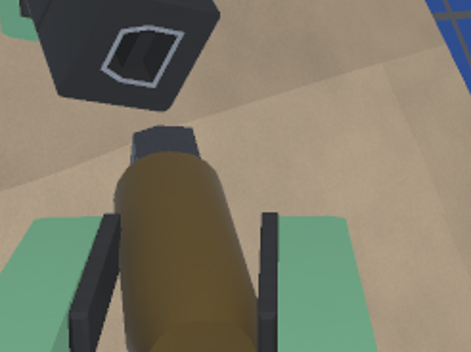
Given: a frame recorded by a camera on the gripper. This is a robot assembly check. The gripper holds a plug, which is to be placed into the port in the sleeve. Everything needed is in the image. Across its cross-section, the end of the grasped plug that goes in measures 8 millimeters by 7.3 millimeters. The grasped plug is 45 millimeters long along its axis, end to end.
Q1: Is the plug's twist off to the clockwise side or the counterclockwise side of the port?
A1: counterclockwise

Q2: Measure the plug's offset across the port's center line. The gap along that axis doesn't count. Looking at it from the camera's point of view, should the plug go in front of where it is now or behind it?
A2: front

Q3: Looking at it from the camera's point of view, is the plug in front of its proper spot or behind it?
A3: behind

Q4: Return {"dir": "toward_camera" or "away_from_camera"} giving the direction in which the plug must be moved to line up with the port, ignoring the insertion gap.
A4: {"dir": "toward_camera"}

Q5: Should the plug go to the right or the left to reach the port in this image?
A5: The right

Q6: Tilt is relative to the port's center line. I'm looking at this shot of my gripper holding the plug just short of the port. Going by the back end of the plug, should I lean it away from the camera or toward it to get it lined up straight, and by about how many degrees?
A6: Away from the camera, 23°

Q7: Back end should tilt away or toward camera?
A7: away

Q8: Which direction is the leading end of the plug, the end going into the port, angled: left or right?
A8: right
